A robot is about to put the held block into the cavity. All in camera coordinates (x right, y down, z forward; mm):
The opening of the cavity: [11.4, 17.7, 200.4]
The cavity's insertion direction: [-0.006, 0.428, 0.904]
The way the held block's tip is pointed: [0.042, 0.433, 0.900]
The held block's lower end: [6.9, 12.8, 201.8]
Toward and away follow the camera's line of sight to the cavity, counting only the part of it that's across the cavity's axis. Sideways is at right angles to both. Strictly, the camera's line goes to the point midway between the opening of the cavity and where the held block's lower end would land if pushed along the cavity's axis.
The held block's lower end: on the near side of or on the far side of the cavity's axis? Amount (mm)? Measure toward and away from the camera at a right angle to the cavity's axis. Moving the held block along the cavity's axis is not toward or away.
Far side, 4 mm

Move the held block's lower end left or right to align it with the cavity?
Right

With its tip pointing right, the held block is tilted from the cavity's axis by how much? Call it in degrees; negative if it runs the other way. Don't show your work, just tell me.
3
